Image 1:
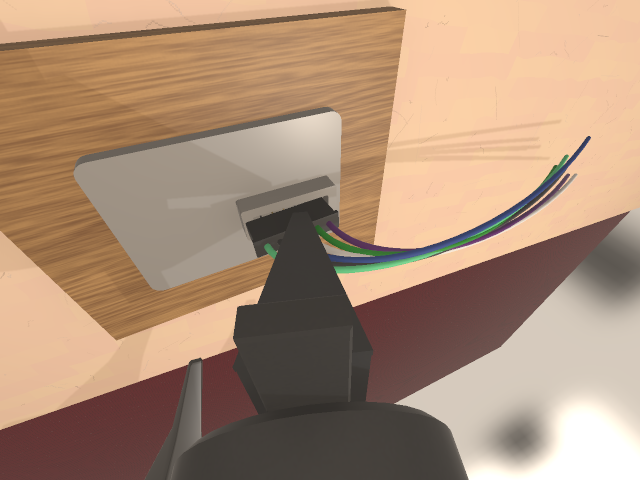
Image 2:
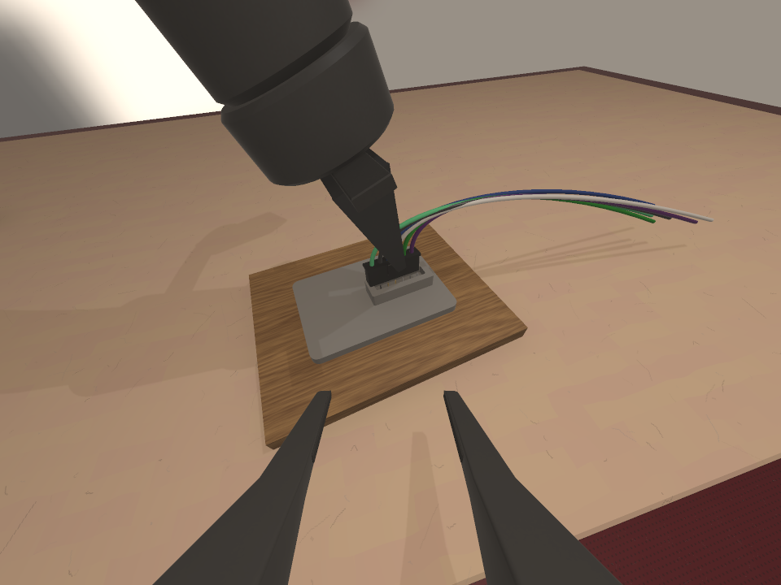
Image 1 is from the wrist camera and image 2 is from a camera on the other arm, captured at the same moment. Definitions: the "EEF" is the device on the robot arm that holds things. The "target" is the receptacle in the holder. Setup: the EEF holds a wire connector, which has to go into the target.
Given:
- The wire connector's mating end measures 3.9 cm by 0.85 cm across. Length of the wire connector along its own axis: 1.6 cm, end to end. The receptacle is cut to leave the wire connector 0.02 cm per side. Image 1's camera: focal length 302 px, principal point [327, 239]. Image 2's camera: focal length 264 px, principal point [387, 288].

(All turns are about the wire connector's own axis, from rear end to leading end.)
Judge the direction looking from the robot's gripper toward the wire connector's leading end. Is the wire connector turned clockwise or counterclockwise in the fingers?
counterclockwise
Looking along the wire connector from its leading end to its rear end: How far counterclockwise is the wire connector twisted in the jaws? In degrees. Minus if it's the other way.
-1.5
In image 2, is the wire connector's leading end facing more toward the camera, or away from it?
away
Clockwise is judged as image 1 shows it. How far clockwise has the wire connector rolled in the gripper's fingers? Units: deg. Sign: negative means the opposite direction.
-1.5
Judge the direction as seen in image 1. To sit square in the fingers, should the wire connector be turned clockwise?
yes
